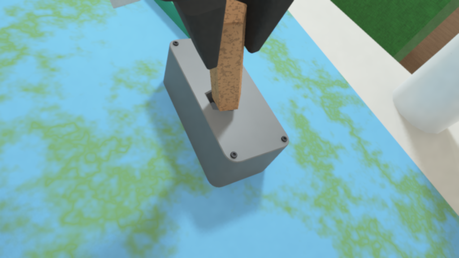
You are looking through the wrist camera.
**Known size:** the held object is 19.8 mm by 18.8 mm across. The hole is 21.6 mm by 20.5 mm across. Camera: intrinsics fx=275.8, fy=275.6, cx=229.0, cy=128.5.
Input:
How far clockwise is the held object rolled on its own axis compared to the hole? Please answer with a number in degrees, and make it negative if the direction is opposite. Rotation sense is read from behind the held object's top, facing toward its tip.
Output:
0

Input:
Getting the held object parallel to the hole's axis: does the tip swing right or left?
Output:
left

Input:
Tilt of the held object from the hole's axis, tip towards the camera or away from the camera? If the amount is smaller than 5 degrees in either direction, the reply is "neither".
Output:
away

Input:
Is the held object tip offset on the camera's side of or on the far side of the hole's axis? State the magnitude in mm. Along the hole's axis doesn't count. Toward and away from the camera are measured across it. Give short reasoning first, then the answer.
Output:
Tip at [227, 100], hole at [221, 98]
Gap along the axis ≈ 4.6 mm
Pushed straight in, it lands at [225, 104]
Its miss has a component of 3.4 px towards the camera
Scale that way ≈ 1.05 px/mm
Offset = 3.4 / 1.05 = 3.2 mm
Answer: camera's side, 3.2 mm
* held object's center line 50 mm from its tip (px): [226, 48]
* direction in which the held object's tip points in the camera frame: [0.00, 0.45, 0.89]
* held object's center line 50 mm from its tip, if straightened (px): [254, 42]
